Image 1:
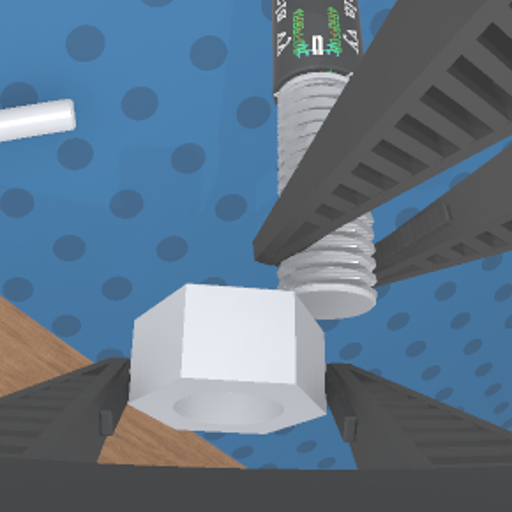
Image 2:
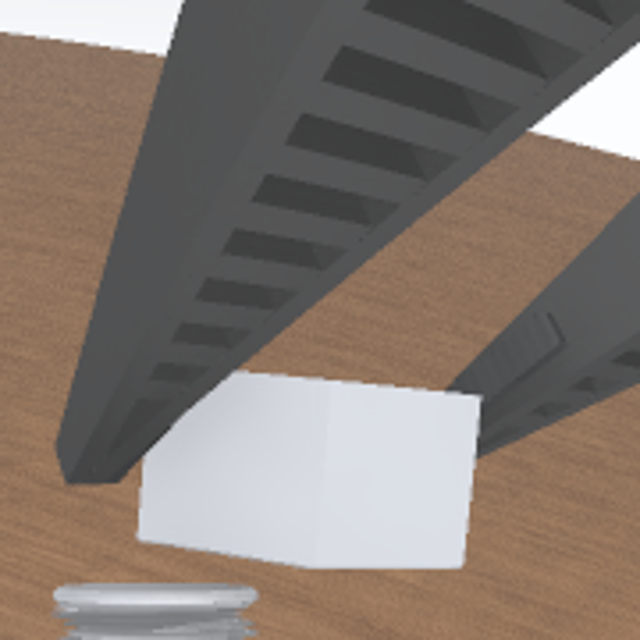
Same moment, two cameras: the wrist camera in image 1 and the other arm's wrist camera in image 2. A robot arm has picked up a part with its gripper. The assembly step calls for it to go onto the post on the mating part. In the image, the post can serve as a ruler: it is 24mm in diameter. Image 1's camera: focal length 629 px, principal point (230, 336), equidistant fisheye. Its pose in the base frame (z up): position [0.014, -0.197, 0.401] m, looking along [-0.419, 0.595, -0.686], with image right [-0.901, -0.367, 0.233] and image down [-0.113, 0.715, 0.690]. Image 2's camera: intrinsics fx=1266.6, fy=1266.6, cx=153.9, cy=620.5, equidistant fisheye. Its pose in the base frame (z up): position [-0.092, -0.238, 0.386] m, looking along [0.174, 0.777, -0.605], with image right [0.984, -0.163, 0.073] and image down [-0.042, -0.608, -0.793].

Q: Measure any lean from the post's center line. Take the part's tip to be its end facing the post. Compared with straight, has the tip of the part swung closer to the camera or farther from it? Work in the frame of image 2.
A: farther
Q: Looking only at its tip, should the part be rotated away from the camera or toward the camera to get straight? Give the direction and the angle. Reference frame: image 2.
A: Toward the camera, 7°
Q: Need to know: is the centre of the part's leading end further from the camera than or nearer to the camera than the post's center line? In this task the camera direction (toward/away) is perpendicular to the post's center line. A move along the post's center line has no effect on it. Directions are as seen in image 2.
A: further
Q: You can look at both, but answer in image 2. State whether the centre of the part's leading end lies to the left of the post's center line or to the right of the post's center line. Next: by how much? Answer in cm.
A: right, 1.63 cm
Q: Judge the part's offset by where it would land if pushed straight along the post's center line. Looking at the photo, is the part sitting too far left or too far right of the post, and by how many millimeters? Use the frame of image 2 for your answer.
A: Too far right, 16.3 mm
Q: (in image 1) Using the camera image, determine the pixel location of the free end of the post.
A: (327, 305)
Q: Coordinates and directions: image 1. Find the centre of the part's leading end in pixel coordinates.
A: (230, 325)
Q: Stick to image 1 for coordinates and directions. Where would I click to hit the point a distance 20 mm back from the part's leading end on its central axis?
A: (228, 408)
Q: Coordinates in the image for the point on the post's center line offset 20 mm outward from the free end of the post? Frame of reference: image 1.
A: (327, 390)
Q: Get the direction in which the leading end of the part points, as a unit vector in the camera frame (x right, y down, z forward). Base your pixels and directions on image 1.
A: [0.02, -0.92, 0.40]
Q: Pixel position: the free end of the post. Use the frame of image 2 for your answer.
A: (155, 586)
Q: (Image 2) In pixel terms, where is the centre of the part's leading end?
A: (292, 541)
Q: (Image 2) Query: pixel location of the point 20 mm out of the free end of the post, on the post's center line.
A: (155, 409)
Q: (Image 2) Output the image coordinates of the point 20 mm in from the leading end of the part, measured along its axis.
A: (307, 381)
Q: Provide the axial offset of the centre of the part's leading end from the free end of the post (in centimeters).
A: 0.50 cm
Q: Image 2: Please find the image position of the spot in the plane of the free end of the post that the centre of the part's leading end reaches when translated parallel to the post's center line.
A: (292, 581)
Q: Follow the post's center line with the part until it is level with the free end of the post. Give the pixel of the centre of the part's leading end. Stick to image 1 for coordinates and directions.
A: (231, 304)
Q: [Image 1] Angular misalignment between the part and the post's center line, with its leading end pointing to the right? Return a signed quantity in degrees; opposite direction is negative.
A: -1
